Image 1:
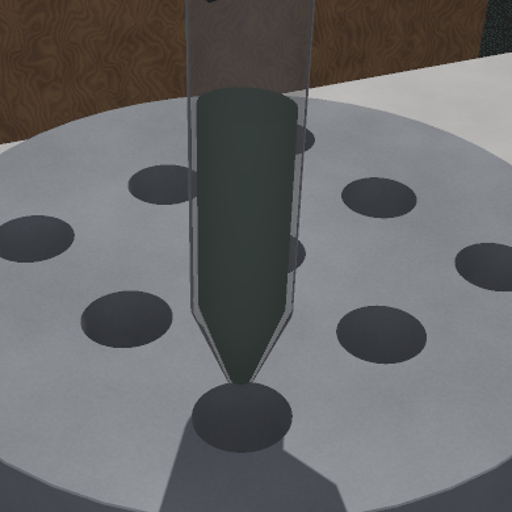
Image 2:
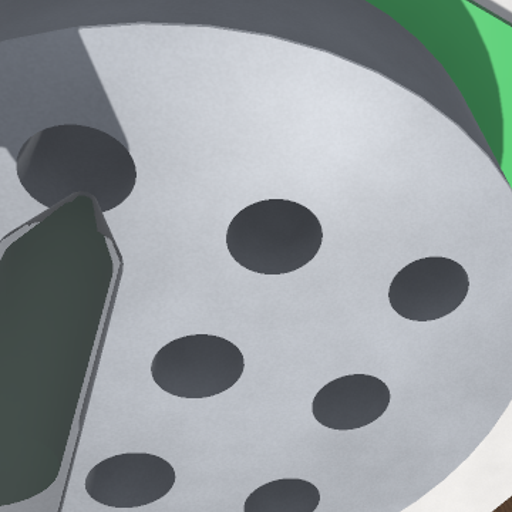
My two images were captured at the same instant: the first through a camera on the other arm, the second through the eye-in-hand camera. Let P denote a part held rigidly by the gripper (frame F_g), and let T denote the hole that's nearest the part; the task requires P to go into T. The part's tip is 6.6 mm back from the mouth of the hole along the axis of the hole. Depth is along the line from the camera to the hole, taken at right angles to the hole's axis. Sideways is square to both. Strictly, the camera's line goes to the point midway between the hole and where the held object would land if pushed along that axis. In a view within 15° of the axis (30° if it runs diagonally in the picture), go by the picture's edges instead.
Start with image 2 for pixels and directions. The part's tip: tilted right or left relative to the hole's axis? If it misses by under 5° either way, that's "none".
none
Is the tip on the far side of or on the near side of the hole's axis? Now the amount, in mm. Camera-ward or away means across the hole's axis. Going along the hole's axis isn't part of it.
Far side, 2 mm
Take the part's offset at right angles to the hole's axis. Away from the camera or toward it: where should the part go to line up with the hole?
Toward it
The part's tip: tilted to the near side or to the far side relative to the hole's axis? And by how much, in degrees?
Near side, 5°
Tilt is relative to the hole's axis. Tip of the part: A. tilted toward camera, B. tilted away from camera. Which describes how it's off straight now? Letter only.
A
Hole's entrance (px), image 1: (242, 415)
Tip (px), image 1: (240, 381)
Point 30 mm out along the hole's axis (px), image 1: (239, 305)
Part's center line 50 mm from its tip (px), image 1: (246, 157)
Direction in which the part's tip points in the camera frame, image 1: [-0.08, 0.76, 0.64]
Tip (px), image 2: (82, 201)
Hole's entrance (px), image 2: (77, 171)
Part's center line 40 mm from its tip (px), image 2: (26, 357)
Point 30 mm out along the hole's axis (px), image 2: (33, 257)
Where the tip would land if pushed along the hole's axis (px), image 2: (90, 185)
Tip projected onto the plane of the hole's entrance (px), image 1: (240, 403)
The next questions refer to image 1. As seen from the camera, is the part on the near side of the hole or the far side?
far
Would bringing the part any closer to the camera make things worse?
No
